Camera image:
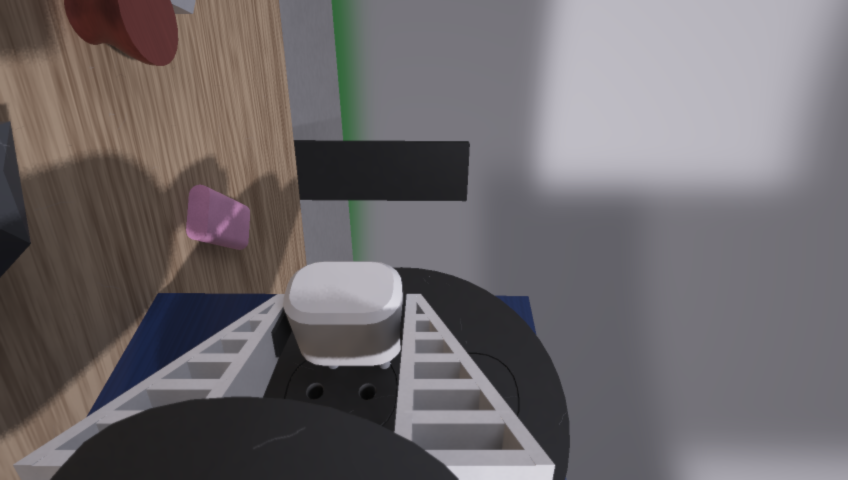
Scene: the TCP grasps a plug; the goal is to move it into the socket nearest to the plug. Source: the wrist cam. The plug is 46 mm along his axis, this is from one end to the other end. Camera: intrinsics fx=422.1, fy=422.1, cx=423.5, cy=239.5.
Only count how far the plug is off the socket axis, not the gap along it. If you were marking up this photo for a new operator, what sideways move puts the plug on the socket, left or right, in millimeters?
Left, 9 mm
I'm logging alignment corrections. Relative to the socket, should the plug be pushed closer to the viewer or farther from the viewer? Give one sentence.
It should be pushed closer to the viewer.
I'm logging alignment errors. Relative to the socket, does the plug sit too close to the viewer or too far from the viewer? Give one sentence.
It sits too far from the viewer.
